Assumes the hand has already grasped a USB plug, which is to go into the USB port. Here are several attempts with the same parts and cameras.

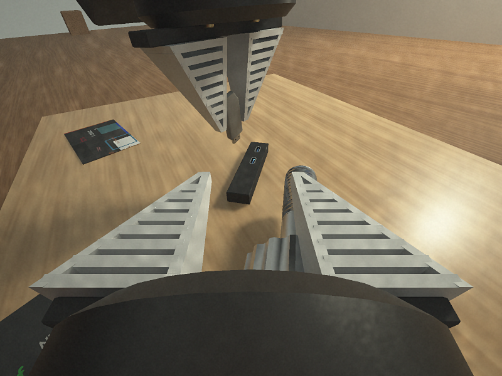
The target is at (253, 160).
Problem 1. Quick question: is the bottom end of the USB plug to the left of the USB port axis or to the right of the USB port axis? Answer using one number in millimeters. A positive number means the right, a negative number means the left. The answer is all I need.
-12.2

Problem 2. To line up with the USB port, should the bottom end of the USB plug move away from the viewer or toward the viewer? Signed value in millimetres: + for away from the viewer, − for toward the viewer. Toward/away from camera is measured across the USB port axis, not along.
3.4

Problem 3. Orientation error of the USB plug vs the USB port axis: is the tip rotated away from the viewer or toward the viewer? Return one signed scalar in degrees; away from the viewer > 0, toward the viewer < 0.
19

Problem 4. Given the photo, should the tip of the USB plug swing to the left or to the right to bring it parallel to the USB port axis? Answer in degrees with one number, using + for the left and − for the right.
3

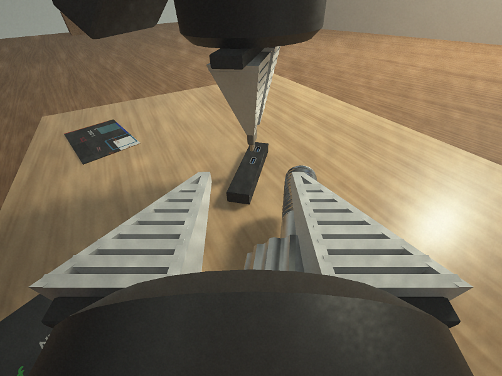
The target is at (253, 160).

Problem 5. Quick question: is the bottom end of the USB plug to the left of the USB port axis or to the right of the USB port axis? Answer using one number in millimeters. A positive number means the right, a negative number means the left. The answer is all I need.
0.0

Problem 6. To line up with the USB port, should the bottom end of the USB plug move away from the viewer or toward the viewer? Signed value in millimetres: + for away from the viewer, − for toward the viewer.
0.0

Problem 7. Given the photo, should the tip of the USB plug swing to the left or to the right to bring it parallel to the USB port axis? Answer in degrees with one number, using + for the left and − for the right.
0
